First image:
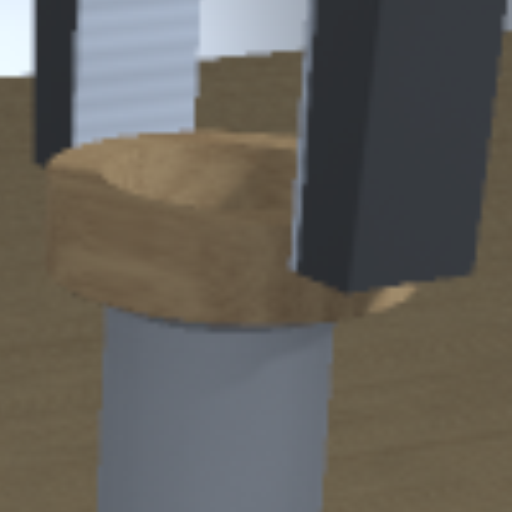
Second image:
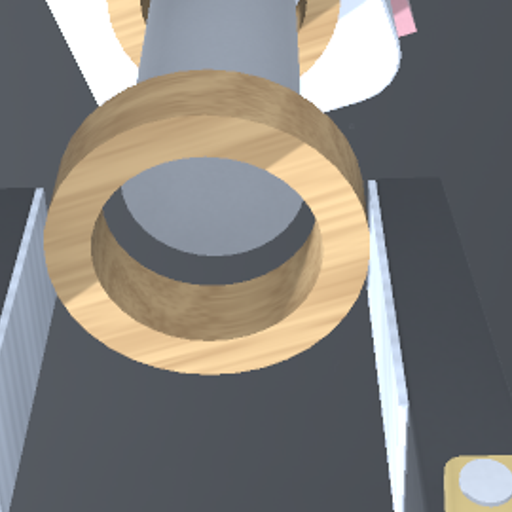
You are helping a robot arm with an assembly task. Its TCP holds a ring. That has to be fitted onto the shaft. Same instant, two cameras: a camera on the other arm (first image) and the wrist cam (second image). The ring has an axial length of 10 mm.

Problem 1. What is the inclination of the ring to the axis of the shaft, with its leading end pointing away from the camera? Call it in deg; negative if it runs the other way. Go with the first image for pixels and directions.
0.0
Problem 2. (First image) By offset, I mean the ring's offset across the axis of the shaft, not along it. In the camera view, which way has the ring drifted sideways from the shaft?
To the right
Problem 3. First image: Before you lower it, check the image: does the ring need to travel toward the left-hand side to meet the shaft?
Yes
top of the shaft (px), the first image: [220, 298]
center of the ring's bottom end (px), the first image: [228, 271]
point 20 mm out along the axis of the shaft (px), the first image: [230, 112]
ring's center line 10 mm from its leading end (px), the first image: [234, 178]
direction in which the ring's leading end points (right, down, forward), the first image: [0.00, 0.95, 0.30]
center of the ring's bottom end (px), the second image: [210, 200]
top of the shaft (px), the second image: [213, 182]
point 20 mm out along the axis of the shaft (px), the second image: [207, 285]
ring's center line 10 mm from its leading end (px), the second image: [207, 251]
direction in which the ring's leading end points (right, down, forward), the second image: [0.00, -0.48, 0.88]
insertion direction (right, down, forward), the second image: [0.00, -0.48, 0.88]
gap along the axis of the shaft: 3.0 mm
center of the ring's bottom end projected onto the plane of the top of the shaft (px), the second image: [211, 186]
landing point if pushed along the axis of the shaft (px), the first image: [227, 298]
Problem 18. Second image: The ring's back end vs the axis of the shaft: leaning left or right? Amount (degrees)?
0.0°
